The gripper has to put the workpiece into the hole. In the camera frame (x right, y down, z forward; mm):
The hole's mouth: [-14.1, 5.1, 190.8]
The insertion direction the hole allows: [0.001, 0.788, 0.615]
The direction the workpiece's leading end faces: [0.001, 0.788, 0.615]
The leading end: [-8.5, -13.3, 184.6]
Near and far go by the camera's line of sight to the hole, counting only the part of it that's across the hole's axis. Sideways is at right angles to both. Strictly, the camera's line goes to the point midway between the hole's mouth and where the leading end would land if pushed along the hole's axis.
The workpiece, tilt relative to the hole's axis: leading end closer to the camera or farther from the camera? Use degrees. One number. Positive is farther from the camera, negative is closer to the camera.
0
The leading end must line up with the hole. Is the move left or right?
left
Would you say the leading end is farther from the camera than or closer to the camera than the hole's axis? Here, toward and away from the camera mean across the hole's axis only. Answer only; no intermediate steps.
farther
